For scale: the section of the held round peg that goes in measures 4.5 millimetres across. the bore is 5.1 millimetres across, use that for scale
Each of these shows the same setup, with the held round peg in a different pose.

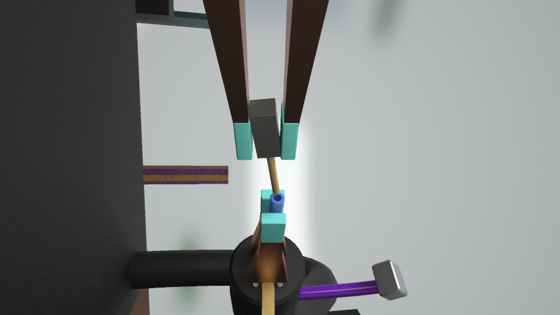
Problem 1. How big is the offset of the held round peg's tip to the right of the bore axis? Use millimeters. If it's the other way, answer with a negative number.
-1.2
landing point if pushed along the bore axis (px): (275, 193)

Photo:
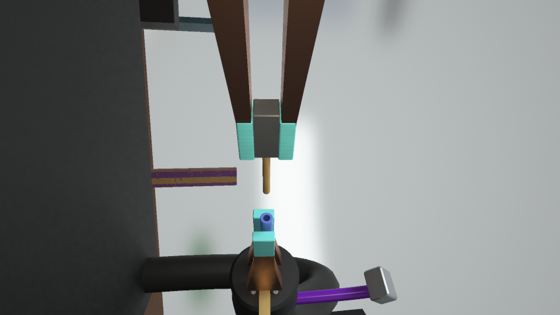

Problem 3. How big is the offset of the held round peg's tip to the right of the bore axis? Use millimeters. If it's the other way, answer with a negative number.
0.0

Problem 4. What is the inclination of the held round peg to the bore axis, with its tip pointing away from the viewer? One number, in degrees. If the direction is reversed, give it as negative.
0
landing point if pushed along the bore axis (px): (266, 217)

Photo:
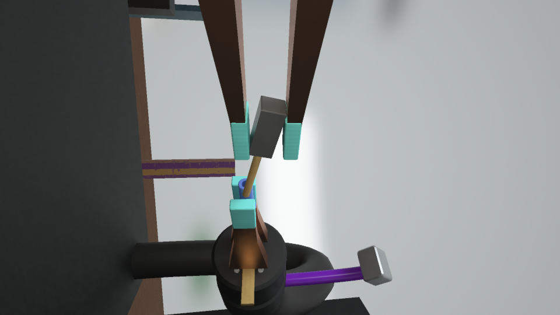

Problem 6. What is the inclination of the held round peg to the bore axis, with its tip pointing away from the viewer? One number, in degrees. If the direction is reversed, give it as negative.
-5
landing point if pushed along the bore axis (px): (245, 195)

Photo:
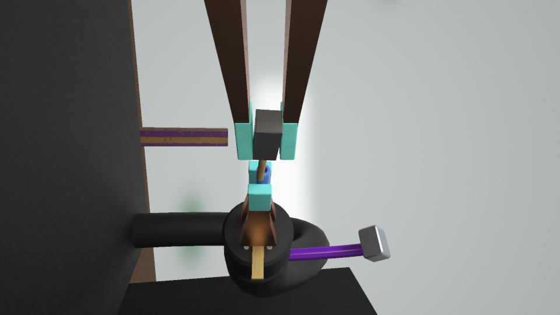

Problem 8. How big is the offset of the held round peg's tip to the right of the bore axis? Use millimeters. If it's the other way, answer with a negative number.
-2.1

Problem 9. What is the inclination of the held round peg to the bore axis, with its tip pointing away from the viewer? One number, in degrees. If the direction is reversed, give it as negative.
8
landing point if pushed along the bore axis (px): (259, 178)

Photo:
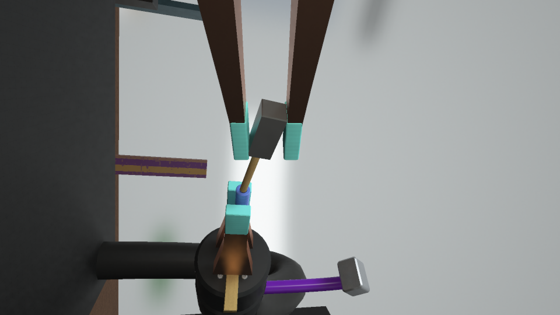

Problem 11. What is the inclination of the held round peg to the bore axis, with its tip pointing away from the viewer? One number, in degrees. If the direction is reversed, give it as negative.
0
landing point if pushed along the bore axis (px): (243, 191)

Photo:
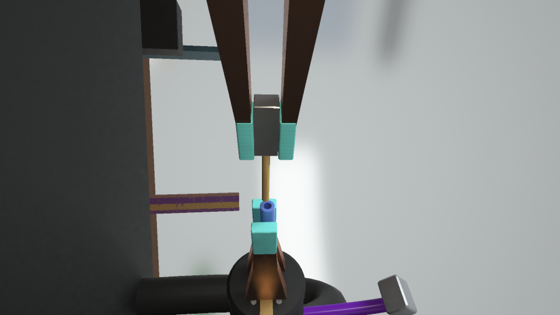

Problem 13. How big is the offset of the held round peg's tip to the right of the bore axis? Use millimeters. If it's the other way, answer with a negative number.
-1.0

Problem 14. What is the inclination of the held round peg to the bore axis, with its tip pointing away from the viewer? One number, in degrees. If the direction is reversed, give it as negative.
-4
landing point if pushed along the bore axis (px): (265, 202)

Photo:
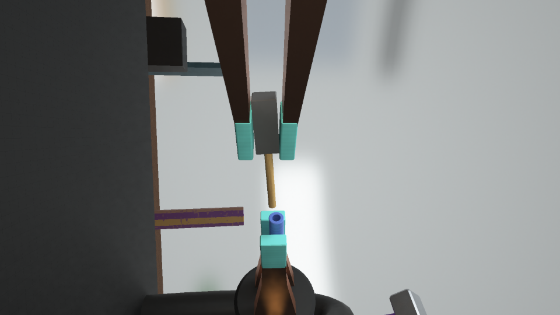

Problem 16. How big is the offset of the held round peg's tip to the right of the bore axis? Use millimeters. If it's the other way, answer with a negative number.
-2.2

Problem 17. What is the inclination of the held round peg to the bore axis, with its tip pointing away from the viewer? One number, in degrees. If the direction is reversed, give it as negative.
-12
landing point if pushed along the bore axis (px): (272, 212)

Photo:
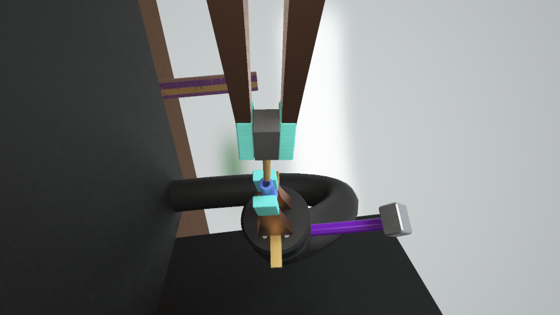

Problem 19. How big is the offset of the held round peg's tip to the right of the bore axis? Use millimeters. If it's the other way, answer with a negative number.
1.8

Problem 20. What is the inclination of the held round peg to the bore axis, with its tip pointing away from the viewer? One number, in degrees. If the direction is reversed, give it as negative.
-2
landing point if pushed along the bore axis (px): (267, 179)
